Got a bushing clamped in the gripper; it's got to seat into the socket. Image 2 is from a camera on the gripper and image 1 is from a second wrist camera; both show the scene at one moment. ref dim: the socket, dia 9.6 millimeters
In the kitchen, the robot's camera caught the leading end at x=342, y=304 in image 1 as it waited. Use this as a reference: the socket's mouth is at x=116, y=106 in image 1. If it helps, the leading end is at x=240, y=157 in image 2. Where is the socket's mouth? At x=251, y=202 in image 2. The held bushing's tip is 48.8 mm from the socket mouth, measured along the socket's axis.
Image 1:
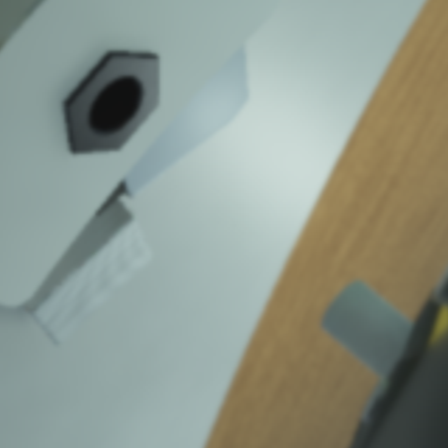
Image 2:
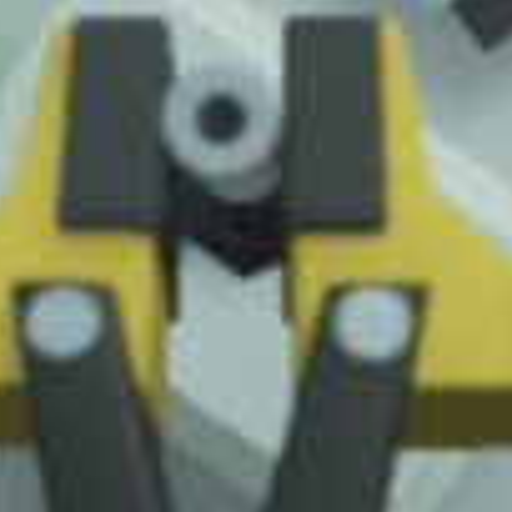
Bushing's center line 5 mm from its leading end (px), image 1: x=370, y=328
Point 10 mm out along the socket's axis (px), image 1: x=152, y=140
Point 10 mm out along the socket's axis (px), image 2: x=249, y=197
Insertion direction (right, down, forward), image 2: [0.00, 0.12, 0.99]
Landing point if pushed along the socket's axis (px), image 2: x=251, y=193
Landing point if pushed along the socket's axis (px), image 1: x=121, y=105
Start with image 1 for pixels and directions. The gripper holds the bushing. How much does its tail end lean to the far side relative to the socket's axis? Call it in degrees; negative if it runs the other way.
-1
